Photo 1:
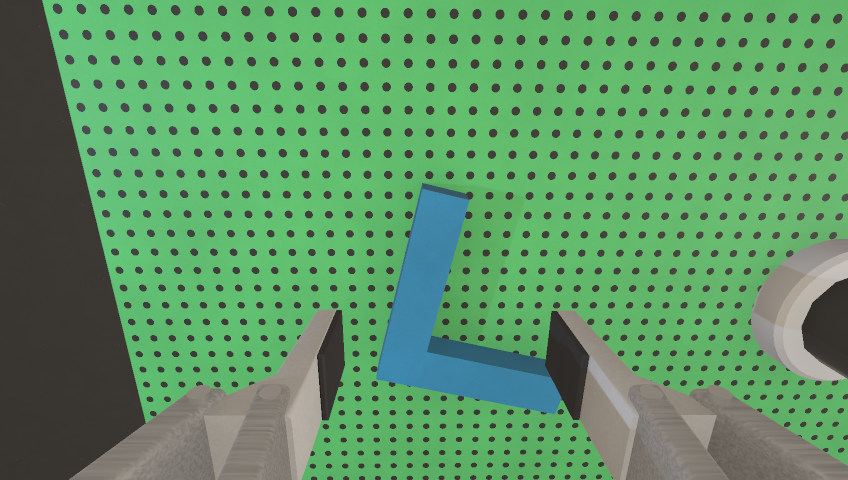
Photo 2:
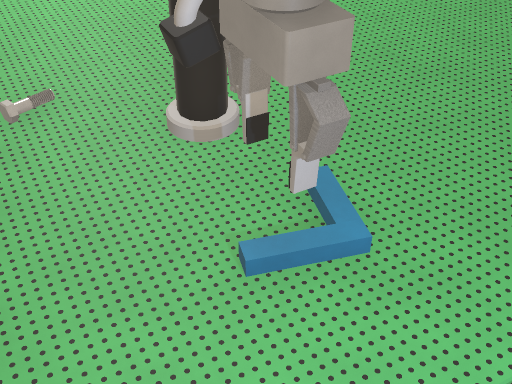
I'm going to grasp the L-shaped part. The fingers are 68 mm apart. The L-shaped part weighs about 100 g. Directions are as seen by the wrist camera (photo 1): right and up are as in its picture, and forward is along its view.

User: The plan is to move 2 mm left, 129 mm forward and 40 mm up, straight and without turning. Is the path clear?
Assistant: No

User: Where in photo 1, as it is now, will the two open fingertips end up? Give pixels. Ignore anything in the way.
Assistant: [380, 228] and [483, 229]

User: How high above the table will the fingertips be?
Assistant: -24 mm

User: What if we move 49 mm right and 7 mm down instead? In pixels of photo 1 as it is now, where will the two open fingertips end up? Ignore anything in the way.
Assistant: [491, 360] and [694, 360]

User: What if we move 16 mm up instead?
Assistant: [343, 288] and [547, 289]

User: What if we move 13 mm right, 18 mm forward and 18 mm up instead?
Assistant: [388, 277] and [567, 277]

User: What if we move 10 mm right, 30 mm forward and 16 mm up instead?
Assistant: [382, 280] and [548, 281]

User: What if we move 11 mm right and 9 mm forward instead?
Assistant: [378, 331] and [568, 331]

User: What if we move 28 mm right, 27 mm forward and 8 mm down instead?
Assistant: [427, 341] and [595, 341]

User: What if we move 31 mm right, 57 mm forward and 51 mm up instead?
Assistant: [432, 200] and [574, 201]
